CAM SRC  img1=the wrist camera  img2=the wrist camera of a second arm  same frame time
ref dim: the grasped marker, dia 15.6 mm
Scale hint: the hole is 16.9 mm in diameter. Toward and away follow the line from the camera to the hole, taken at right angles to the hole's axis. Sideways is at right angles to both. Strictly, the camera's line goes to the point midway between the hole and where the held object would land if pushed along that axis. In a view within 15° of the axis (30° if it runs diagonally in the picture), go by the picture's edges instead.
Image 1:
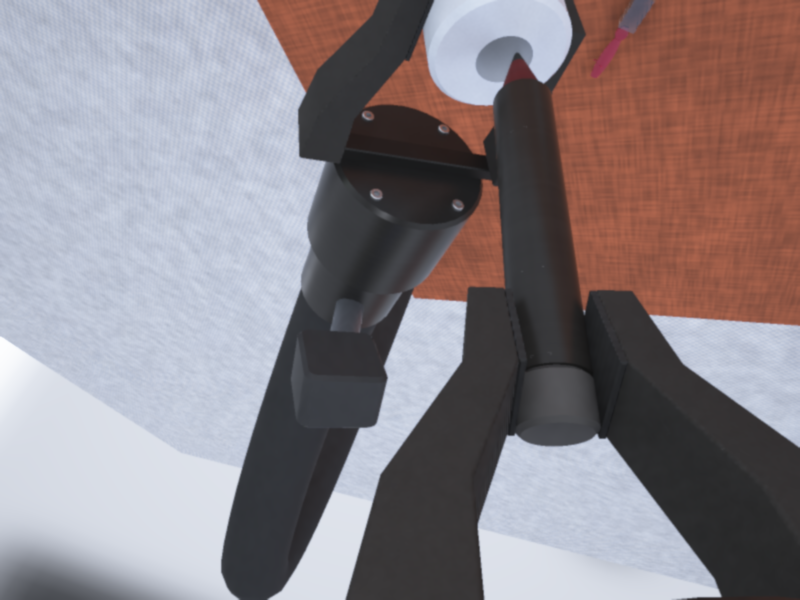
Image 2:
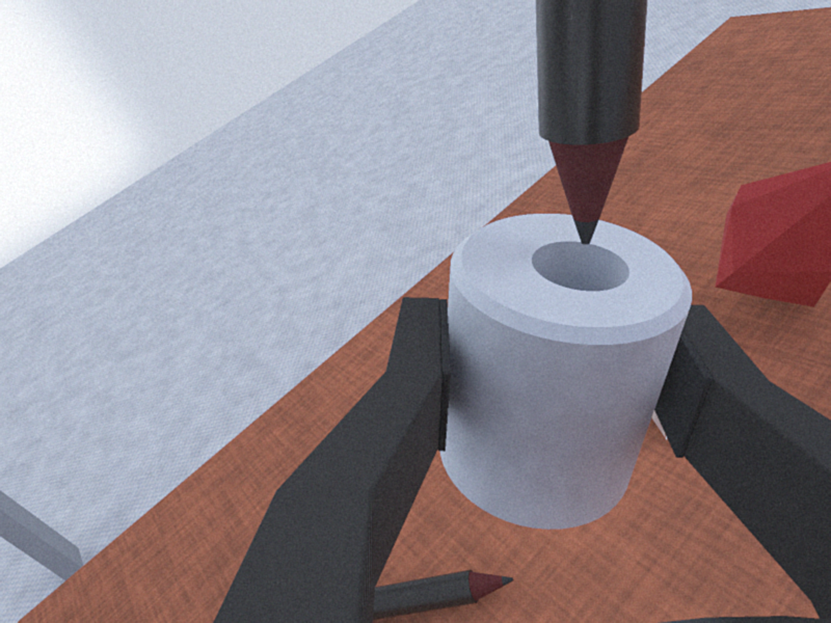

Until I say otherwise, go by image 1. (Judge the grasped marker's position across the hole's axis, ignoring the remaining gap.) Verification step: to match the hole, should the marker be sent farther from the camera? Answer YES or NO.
YES
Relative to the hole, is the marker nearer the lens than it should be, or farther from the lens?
Nearer
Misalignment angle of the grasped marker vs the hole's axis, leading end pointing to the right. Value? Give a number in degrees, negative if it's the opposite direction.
+5
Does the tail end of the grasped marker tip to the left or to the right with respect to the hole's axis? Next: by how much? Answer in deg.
5° left
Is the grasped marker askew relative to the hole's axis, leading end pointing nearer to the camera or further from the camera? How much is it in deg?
8° further
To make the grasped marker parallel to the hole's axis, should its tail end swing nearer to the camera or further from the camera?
Further
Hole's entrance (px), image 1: (504, 60)
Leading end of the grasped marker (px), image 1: (517, 54)
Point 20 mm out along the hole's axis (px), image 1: (516, 111)
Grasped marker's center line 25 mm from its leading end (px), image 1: (523, 114)
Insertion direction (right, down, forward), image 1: [-0.09, -0.90, 0.43]
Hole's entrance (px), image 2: (579, 264)
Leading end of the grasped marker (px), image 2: (585, 242)
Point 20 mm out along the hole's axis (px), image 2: (602, 155)
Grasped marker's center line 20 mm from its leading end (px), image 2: (587, 131)
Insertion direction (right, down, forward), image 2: [-0.02, 0.81, 0.58]
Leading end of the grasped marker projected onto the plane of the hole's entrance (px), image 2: (583, 252)
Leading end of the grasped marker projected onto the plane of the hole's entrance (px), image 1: (515, 49)
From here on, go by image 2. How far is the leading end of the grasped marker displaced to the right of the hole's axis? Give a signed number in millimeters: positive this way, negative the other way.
+0.2
